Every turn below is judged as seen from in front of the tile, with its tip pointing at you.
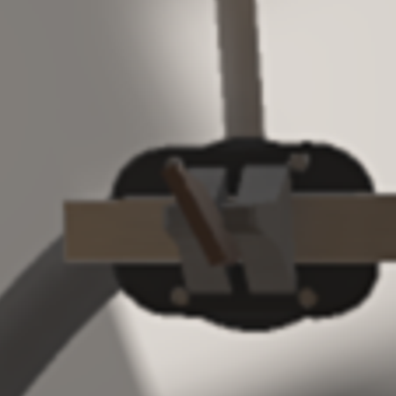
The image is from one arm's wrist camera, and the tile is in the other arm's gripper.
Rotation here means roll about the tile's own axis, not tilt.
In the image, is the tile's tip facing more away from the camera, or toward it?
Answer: Toward

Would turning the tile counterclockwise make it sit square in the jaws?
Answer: No
